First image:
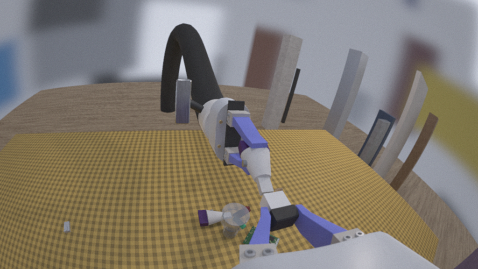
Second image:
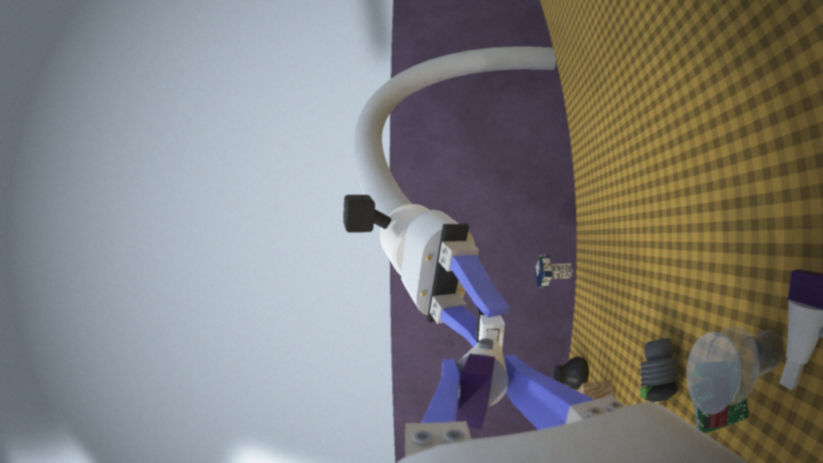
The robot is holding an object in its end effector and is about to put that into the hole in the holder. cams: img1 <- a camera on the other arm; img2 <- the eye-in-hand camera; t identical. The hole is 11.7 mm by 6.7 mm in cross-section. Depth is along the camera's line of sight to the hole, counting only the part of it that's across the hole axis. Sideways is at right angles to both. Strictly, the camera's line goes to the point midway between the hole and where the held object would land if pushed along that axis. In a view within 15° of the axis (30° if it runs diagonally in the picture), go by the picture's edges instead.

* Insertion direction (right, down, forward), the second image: [0.16, -0.05, 0.99]
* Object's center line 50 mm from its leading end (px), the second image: (476, 388)
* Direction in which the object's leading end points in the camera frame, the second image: [0.37, -0.12, 0.92]
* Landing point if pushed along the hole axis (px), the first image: (268, 197)

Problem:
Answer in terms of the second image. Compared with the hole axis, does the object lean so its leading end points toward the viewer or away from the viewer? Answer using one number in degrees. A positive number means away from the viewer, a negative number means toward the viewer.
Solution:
-1
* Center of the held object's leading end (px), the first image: (266, 193)

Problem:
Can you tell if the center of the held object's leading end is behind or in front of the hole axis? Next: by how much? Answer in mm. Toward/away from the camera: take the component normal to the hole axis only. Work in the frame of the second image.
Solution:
In front, 2.3 mm
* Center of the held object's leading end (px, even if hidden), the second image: (492, 337)
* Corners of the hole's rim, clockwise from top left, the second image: (487, 329), (498, 329), (497, 347), (486, 347)
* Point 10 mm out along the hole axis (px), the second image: (494, 345)
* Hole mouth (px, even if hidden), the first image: (270, 197)
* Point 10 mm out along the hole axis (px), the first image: (266, 188)
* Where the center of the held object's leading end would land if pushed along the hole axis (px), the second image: (491, 334)
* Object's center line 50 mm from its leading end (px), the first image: (254, 151)

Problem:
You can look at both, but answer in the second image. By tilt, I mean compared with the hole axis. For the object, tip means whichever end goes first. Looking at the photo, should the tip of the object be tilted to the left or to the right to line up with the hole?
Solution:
To the left.
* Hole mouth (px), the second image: (492, 338)
